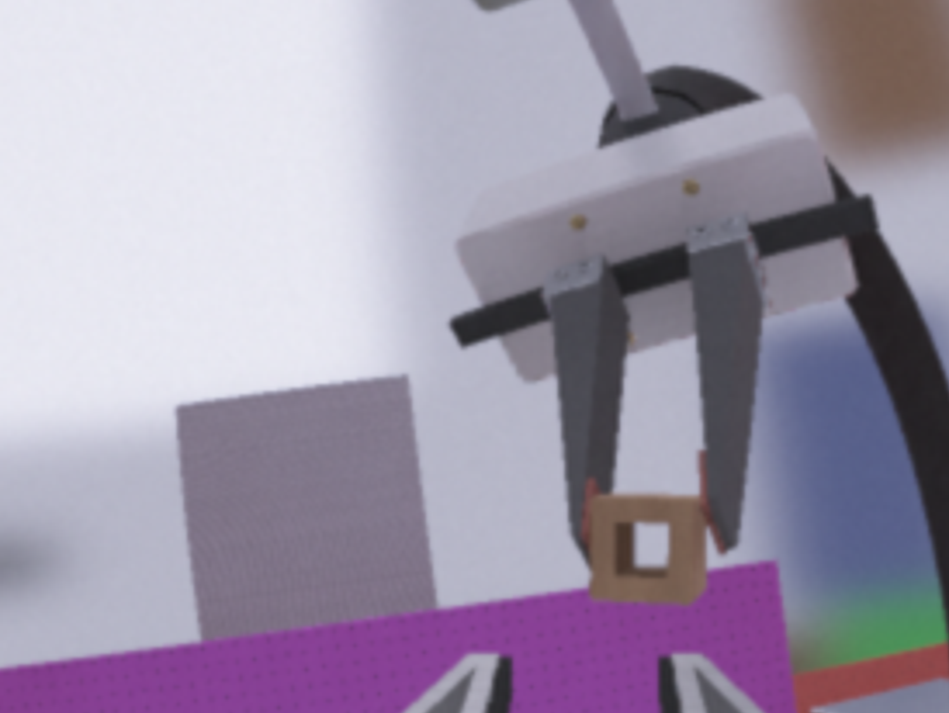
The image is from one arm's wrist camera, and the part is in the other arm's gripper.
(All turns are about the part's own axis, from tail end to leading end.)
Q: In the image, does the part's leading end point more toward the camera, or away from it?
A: toward
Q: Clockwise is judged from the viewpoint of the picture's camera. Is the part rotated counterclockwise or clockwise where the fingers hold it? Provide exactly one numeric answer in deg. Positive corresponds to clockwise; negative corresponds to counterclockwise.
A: 15
